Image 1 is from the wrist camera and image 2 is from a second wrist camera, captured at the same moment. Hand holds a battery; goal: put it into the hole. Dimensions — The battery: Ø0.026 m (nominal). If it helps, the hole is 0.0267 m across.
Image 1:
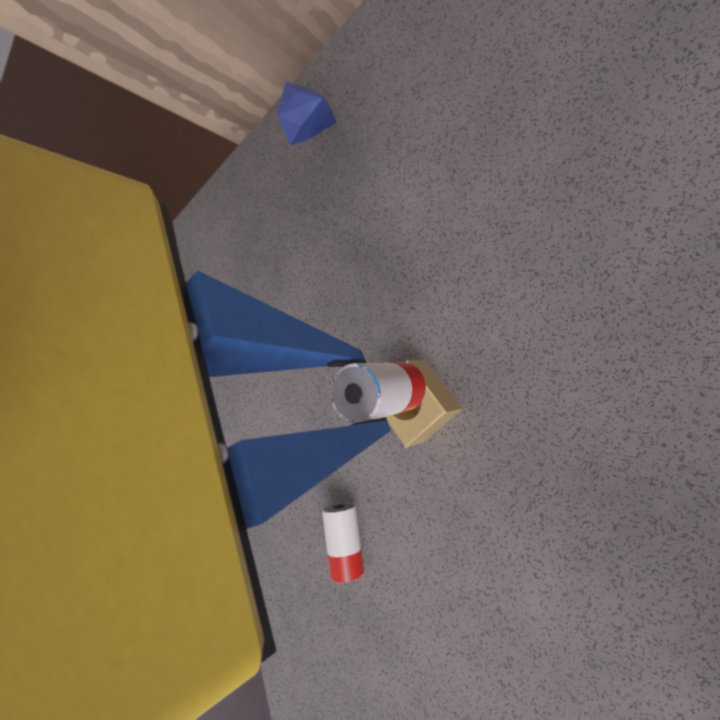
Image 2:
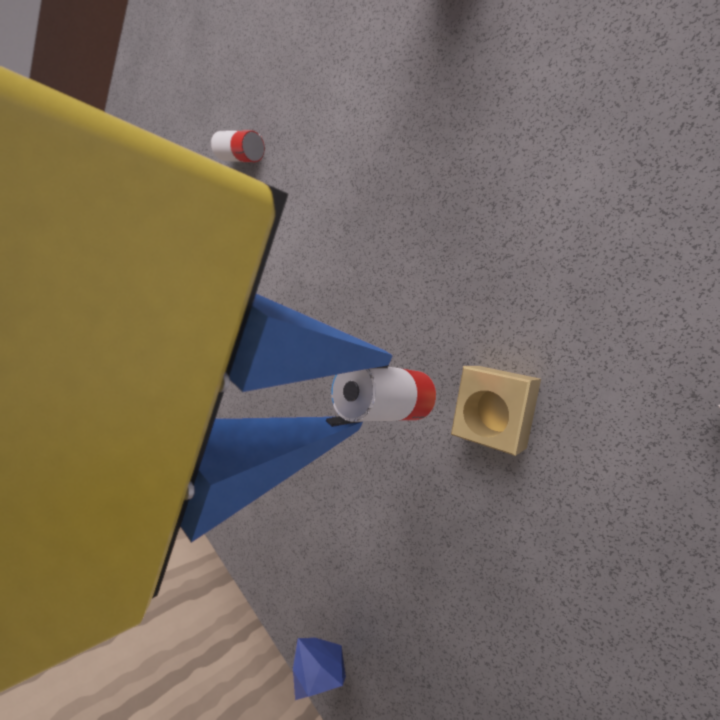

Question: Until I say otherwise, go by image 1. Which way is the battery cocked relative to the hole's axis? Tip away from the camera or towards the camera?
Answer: Away
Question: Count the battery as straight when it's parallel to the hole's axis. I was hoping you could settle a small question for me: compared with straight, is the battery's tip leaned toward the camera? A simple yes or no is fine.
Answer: No
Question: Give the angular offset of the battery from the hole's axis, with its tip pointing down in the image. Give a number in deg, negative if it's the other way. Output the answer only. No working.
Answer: -2
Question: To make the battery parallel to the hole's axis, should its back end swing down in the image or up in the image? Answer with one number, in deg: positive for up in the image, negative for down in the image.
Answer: 2
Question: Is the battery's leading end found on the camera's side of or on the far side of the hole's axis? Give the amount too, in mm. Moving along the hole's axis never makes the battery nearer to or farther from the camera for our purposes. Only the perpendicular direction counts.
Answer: 25 mm to the camera's side
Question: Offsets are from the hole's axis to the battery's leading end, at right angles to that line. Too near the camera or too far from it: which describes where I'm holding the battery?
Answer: Too near the camera.
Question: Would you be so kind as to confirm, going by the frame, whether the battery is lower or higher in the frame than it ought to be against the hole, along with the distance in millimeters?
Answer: Higher, 8 mm
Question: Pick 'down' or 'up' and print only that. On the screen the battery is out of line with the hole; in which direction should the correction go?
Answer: down
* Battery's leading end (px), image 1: (403, 386)
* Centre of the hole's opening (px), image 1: (403, 400)
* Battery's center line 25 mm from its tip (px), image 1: (381, 389)
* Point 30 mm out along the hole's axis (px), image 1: (376, 403)
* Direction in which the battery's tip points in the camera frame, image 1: [0.52, -0.01, 0.86]
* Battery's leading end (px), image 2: (414, 395)
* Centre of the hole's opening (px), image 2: (485, 413)
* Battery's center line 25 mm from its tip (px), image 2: (386, 393)
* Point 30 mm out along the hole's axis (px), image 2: (464, 419)
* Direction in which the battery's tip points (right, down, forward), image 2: [0.65, 0.10, 0.76]
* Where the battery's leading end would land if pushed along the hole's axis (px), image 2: (446, 391)
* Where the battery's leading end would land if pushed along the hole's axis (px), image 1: (437, 383)
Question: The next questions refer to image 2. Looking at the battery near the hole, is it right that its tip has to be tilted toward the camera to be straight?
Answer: No
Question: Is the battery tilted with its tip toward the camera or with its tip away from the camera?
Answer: It's tilted 2° with its tip toward the camera.
